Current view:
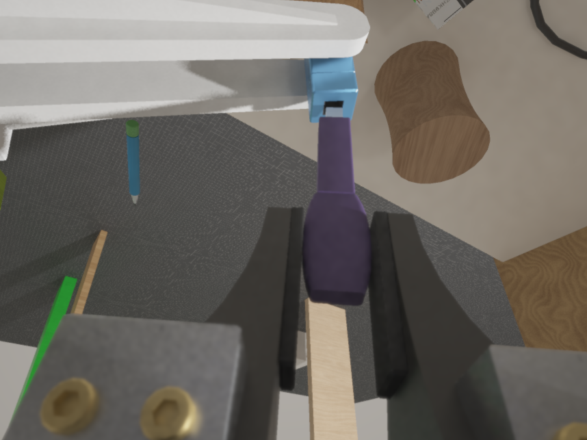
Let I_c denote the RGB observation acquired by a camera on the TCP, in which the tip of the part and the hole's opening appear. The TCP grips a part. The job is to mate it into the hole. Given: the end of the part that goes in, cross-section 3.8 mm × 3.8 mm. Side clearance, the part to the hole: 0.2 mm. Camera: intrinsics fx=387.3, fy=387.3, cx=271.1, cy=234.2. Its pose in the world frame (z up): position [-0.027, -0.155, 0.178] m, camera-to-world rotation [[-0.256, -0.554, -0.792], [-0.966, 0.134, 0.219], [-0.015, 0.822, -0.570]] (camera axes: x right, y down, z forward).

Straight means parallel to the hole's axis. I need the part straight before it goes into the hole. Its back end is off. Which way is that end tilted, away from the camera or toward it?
Toward the camera.
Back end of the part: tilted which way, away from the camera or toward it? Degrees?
Toward the camera, 16°
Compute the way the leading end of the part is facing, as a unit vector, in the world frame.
[-0.11, -0.05, -0.99]
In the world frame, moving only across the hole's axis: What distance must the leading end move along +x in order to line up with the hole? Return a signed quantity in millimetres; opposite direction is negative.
0
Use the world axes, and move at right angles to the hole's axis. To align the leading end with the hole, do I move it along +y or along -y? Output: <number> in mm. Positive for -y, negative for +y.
0
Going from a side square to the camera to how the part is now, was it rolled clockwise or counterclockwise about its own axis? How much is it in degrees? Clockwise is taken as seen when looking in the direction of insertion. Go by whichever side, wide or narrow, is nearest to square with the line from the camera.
Clockwise, 6°
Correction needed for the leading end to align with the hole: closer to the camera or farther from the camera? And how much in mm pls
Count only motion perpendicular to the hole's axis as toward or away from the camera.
0 mm
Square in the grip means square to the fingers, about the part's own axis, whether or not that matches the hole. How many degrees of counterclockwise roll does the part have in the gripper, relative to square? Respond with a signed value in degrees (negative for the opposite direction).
0
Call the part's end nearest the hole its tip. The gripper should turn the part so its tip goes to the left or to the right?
So the tip goes to the left.
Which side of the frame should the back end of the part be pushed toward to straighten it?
Right
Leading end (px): (333, 114)
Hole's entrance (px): (332, 108)
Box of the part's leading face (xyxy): [324, 107, 342, 121]
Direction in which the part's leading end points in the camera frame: [0.09, -0.76, 0.64]
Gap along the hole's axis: 2 mm
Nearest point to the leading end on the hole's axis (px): (333, 113)
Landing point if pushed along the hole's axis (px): (332, 108)
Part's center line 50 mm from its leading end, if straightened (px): (360, 326)
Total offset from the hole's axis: 0 mm
